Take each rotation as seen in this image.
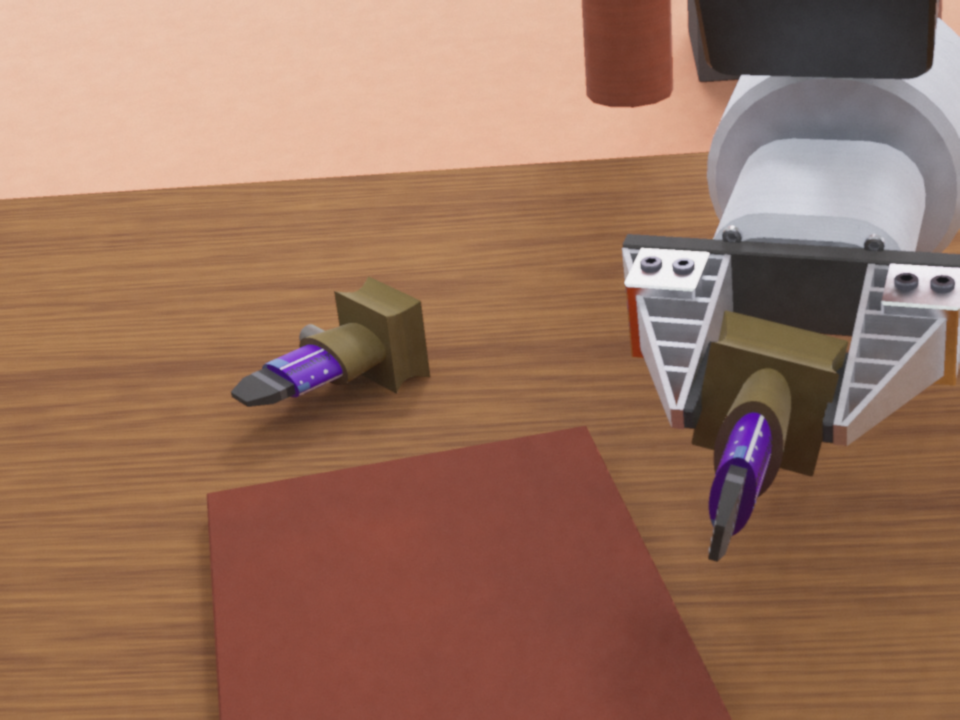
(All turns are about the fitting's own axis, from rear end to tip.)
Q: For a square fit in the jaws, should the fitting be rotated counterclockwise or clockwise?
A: Counterclockwise
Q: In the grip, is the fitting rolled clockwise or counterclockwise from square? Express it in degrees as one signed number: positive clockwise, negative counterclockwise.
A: 11
